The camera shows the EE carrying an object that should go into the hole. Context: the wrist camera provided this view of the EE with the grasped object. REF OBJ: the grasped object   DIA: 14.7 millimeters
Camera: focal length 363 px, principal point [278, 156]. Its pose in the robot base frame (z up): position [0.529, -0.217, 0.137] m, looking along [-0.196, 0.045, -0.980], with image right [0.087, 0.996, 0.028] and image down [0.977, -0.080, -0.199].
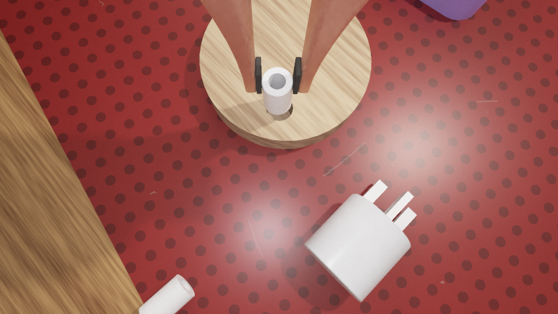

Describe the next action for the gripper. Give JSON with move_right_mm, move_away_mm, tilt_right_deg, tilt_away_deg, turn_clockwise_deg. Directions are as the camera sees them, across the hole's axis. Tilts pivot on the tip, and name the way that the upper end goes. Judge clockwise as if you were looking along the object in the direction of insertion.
{"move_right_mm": 1.2, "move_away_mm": 0.1, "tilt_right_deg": 2, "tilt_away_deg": -2, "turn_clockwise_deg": 0}

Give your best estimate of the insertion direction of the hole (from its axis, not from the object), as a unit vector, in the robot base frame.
[0.00, 0.00, -1.00]

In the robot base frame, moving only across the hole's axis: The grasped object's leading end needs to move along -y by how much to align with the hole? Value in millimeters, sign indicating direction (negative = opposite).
-1.2

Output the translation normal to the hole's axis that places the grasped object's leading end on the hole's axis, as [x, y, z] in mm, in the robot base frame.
[0.1, 1.2, 0.0]

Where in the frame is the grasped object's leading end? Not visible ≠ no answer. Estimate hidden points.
[277, 101]

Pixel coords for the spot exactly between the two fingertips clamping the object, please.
[277, 86]

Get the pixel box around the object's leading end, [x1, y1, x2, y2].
[263, 88, 291, 114]

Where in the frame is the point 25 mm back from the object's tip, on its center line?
[277, 81]

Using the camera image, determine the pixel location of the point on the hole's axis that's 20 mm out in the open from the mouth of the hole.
[280, 94]

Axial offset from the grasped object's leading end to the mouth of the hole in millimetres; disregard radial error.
9.8 mm

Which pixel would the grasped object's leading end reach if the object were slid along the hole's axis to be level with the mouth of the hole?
[277, 107]

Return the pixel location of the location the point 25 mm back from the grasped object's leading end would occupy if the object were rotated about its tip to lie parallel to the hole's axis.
[279, 82]
